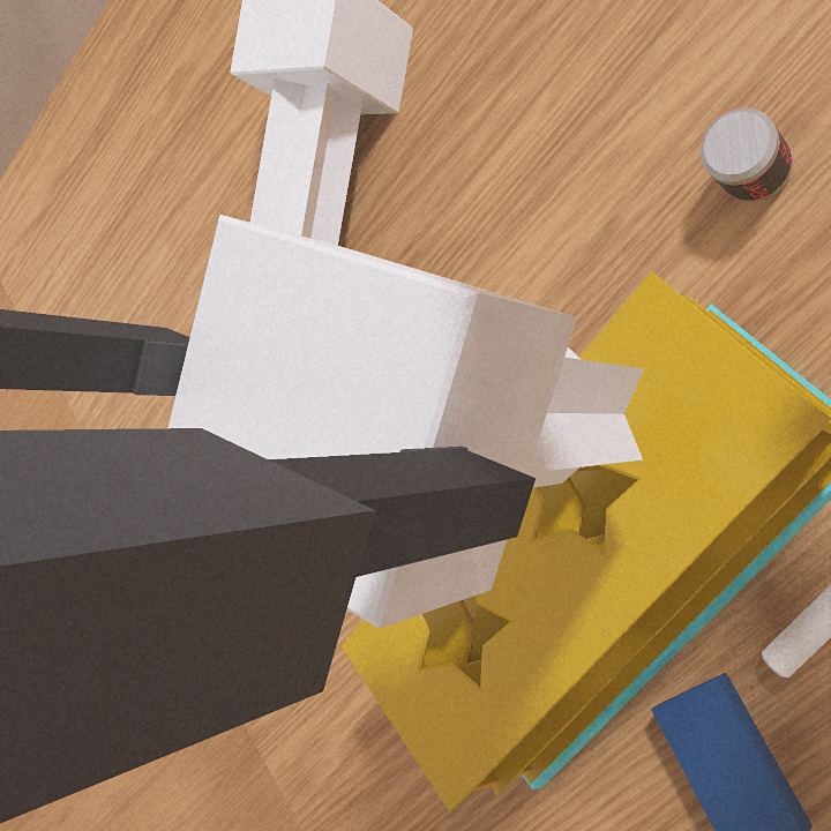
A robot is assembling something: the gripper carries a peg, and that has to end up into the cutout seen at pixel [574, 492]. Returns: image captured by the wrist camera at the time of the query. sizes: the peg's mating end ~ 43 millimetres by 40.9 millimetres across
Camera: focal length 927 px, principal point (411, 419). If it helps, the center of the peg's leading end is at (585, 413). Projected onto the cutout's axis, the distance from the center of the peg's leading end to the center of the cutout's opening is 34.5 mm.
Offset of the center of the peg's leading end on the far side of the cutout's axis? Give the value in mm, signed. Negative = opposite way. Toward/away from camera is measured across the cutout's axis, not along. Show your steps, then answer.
Tip at (585, 413), cutout at (574, 492)
Gap along the axis ≈ 34.5 mm
Pushed straight in, it lands at (632, 427)
Its miss has a component of 42.3 px nearer to the camera
Scale that way ≈ 2.72 px/mm
Offset = 42.3 / 2.72 = 15.6 mm
=> -15.6
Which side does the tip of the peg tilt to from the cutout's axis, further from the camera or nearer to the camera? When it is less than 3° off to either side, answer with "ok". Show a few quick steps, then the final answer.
Tip at (585, 413)
50 mm back along its center line: (514, 412)
If it were straight, that would be at (499, 387)
The difference has a component of 18.5 px nearer to the camera
At about 3.27 px/mm, that's 18.5 / 3.27 = 5.7 mm
Its tail end leans asin(5.7 / 50) = 7° that way, so its tip points further from the camera
=> Further
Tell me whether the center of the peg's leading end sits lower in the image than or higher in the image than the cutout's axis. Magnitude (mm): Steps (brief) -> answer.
Tip at (585, 413), cutout at (574, 492)
Gap along the axis ≈ 34.5 mm
Pushed straight in, it lands at (632, 427)
Its miss has a component of 75.5 px toward the top of the picture
Scale that way ≈ 2.95 px/mm
Offset = 75.5 / 2.95 = 25.6 mm
=> 25.6 mm higher
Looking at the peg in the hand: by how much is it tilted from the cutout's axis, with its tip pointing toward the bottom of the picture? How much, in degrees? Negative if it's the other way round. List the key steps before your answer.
Tip at (585, 413)
50 mm back along its center line: (514, 412)
If it were straight, that would be at (499, 387)
The difference has a component of 21.7 px toward the bottom of the picture
At about 3.85 px/mm, that's 21.7 / 3.85 = 5.6 mm
Its tail end leans asin(5.6 / 50) = 6° that way, so its tip points toward the top of the picture
=> -6
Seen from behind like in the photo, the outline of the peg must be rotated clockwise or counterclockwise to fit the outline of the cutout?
clockwise
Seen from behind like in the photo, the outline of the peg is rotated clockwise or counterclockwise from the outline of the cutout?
counterclockwise
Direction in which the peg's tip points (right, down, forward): [0.53, 0.00, 0.85]
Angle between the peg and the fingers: 0°
